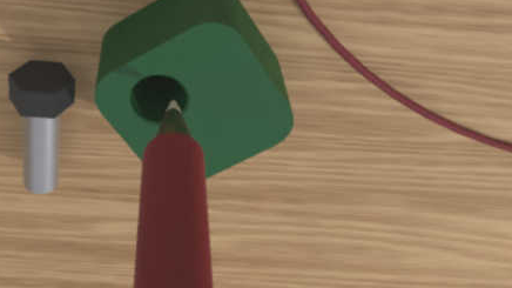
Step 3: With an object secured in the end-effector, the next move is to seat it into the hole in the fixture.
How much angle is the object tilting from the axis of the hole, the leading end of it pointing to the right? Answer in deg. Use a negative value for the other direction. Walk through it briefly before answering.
Leading end at (173, 102)
50 mm back along its center line: (173, 208)
If it were straight, that would be at (176, 225)
The difference has a component of 3.1 px to the left
At about 4.22 px/mm, that's 3.1 / 4.22 = 0.7 mm
Its rear end leans asin(0.7 / 50) = 1° that way, so its leading end points to the right
Answer: 1

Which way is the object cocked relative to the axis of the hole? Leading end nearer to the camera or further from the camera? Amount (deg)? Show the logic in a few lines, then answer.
If it were straight, the object would be seen about 36° from end-on
It's seen about 30° from end-on
Its rear end leans 36 - 30 = 6° nearer to the camera, so its leading end points further from the camera
Answer: 6 degrees further

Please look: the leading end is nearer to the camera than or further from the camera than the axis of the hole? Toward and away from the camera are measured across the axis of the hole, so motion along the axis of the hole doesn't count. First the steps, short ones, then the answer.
Leading end at (173, 102), hole at (158, 100)
Gap along the axis ≈ 7.4 mm
Pushed straight in, it lands at (173, 88)
Its miss has a component of 11.4 px nearer to the camera
Scale that way ≈ 2.65 px/mm
Offset = 11.4 / 2.65 = 4.3 mm
Answer: Nearer
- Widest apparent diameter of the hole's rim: 57 px
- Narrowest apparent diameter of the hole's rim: 47 px
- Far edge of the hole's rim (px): (158, 123)
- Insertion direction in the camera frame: [0.00, -0.51, 0.86]
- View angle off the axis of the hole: 35 degrees
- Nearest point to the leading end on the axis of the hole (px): (158, 114)
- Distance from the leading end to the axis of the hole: 6.4 mm
